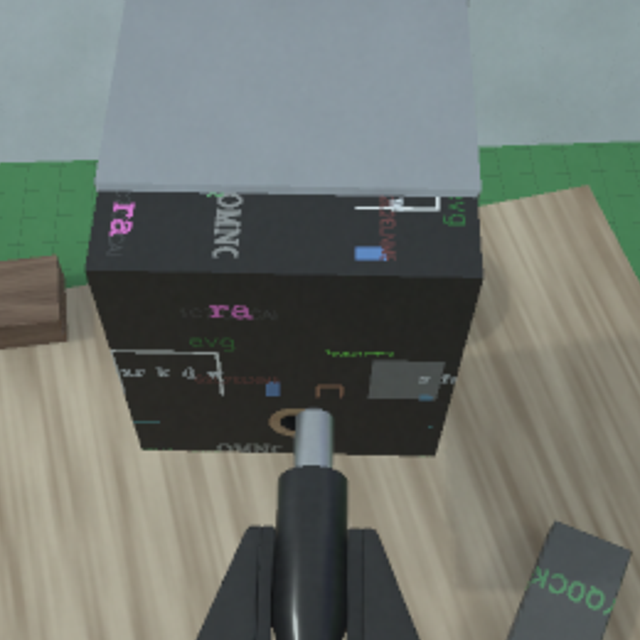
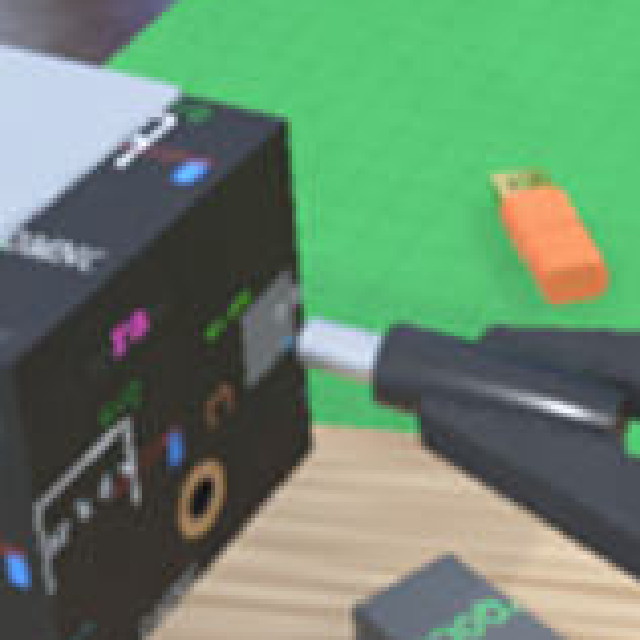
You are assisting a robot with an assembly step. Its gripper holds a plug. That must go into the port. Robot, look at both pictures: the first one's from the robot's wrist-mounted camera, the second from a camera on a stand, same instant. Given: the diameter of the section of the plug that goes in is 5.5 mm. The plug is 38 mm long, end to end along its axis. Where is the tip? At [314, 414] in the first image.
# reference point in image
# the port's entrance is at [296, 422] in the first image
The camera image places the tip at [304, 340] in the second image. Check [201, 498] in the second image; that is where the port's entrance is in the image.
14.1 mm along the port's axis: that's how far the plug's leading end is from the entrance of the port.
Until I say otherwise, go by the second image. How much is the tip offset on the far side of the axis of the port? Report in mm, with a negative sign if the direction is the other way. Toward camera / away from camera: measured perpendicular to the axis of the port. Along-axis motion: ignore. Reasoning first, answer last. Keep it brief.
The second image: tip at [304, 340], port at [201, 498]
The first image: tip at [314, 414], port at [296, 422]
Let g be the gap along the axis, d the offset away from the second image's camera, and s the offset downward in the second image
s ≈ -20.9 mm
In the second image it looks 5.4 mm out along the axis: 0.89 g + 0.46 d + 0.02 s = 5.4
In the first image it looks 2.6 mm across the axis (right is positive): 0.76 d - 0.65 s = 2.6
Solving: g = 14.0 mm, d = -14.5 mm
Answer: -14.5

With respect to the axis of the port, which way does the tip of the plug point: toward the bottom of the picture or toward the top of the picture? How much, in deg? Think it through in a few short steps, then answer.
Tip at [304, 340]
30 mm back along its center line: [547, 406]
If it were straight, that would be at [547, 406]
The difference has a component of 0.0 px toward the bottom of the picture
At about 9.31 px/mm, that's 0.0 / 9.31 = 0.0 mm
Its back end leans asin(0.0 / 30) = 0° that way
Answer: 0°
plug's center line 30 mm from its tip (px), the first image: [309, 612]
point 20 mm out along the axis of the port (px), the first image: [292, 525]
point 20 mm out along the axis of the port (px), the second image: [348, 543]
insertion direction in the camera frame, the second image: [-0.91, -0.24, 0.34]
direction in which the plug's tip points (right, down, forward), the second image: [-0.91, -0.24, 0.34]
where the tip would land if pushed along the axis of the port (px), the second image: [196, 310]
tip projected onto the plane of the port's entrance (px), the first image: [316, 334]

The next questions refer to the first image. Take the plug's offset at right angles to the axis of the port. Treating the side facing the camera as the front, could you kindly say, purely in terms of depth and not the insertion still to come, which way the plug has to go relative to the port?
Toward the back
